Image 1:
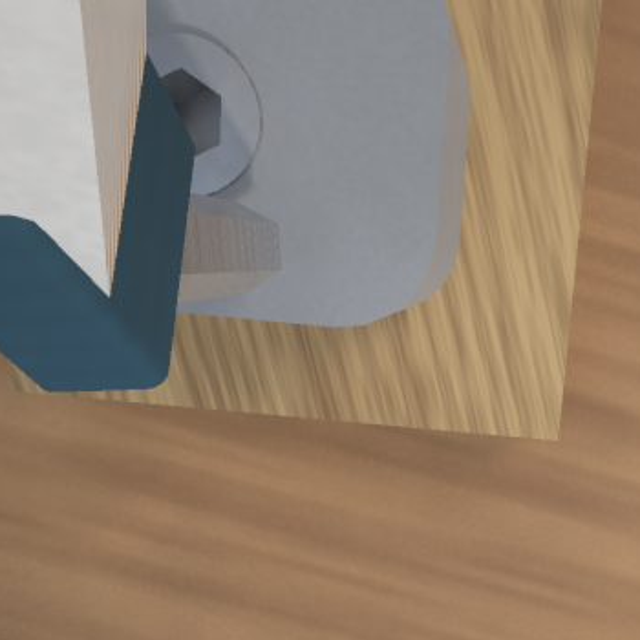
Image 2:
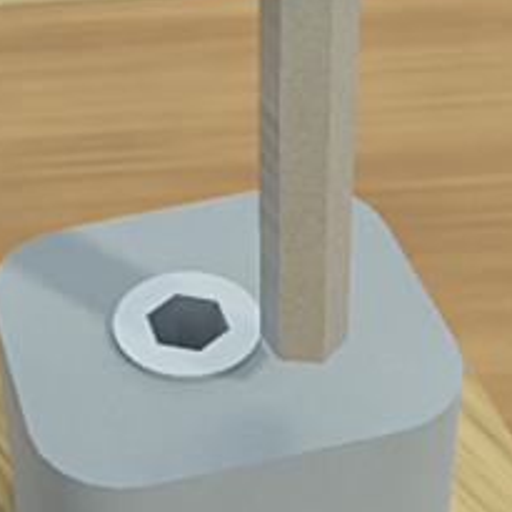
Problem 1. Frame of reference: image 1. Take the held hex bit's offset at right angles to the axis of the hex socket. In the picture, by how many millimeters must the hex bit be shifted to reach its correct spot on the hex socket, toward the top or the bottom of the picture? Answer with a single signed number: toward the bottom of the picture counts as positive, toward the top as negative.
-12 mm

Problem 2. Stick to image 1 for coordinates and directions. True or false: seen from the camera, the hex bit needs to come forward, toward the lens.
False

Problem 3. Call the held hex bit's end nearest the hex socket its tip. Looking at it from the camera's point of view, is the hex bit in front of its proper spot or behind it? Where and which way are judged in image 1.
front

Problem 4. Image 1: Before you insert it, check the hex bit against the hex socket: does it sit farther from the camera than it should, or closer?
Closer

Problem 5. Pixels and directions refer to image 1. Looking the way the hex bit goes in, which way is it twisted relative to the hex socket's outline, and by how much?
Counterclockwise, 8°

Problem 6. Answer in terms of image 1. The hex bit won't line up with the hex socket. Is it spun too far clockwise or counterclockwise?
It's spun 8° too far counterclockwise.

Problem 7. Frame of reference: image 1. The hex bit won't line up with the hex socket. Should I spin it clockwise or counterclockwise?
Spin it 8° clockwise.
